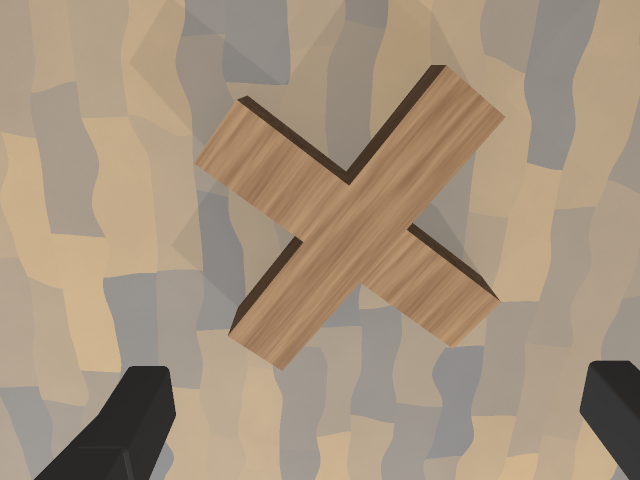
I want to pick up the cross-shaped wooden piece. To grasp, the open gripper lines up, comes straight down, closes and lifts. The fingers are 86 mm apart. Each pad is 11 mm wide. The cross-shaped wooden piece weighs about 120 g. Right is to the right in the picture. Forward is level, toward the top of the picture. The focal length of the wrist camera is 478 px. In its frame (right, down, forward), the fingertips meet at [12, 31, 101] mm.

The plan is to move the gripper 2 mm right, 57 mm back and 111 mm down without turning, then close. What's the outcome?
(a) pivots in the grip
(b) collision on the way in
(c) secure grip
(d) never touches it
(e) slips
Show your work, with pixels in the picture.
Open fingertips: [260, 340] and [443, 338]
Their height above the table: 13 mm
Way in: a finger hits the cross-shaped wooden piece at [255, 345].
Answer: b

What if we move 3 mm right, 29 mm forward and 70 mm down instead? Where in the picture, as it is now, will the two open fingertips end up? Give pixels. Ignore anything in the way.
[236, 182] and [499, 178]

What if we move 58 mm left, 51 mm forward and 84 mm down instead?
[60, 109] and [312, 104]

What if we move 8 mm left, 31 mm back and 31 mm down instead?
[187, 411] and [479, 407]

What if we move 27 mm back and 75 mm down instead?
[239, 323] and [468, 320]
